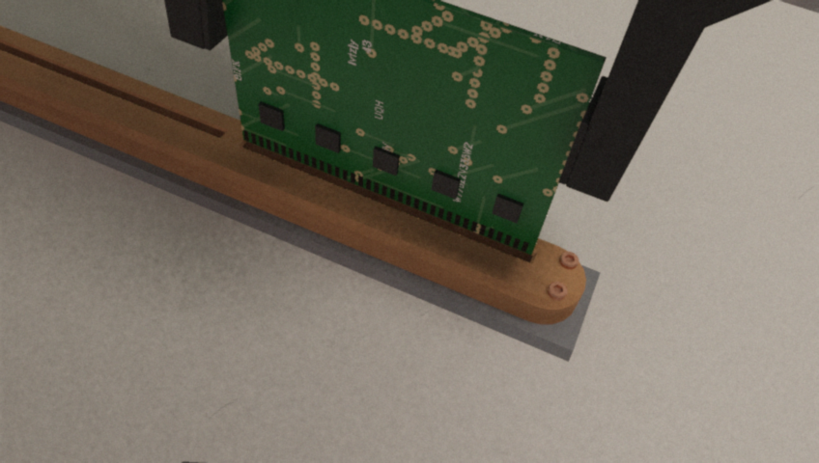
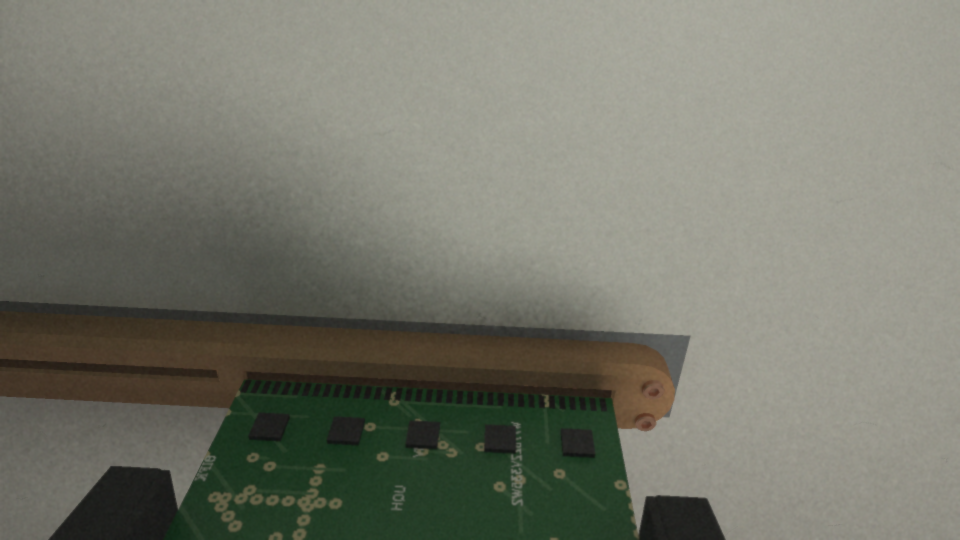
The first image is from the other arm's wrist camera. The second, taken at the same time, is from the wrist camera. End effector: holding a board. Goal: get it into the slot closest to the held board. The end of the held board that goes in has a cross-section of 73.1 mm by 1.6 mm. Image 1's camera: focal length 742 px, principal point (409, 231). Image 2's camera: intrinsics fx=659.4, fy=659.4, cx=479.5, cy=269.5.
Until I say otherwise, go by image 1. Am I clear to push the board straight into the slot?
Yes. It's lined up and straight, so slide it straight in.
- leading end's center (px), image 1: (383, 193)
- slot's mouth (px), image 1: (382, 197)
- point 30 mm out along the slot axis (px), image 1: (389, 104)
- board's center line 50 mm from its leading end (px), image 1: (397, 15)
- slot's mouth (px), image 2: (428, 386)
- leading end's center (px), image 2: (427, 391)
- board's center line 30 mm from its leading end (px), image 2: (408, 519)
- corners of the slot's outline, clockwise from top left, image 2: (249, 373), (607, 391), (606, 400), (251, 381)
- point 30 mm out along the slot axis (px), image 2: (409, 512)
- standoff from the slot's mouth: 1 mm
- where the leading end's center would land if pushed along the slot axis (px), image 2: (428, 386)
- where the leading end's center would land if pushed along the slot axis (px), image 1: (383, 197)
